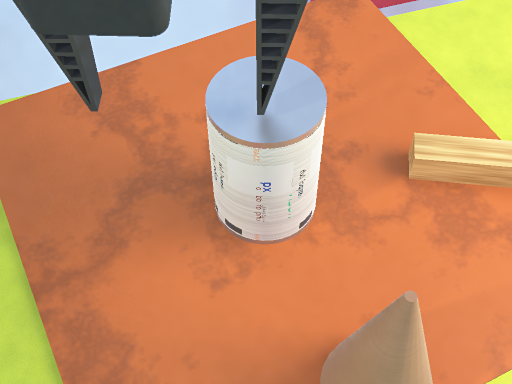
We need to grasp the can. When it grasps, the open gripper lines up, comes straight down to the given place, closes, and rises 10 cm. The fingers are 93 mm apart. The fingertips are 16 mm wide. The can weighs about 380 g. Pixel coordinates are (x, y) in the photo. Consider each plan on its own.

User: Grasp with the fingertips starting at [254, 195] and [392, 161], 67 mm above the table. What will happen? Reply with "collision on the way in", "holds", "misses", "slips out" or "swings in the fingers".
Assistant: collision on the way in

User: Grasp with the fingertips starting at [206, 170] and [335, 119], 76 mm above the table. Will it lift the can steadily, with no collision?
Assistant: Yes

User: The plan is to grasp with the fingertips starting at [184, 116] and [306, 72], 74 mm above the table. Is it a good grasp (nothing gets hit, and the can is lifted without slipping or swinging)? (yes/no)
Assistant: no

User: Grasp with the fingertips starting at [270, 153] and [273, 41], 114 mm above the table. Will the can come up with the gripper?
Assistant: No

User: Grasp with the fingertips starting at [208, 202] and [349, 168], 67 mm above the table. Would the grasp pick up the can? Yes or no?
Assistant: No

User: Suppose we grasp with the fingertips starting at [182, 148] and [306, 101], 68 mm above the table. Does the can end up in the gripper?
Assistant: Yes

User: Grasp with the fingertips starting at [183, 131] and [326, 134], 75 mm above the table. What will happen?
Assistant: It's held firmly, and lifts cleanly.

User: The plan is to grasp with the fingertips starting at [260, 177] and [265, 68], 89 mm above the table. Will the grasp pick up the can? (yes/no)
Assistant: yes

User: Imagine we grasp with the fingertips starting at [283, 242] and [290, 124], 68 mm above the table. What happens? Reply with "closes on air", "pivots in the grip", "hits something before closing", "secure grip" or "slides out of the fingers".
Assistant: hits something before closing

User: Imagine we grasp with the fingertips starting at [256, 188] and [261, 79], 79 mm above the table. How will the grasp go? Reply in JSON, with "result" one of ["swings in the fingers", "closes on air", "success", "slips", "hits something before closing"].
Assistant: {"result": "success"}
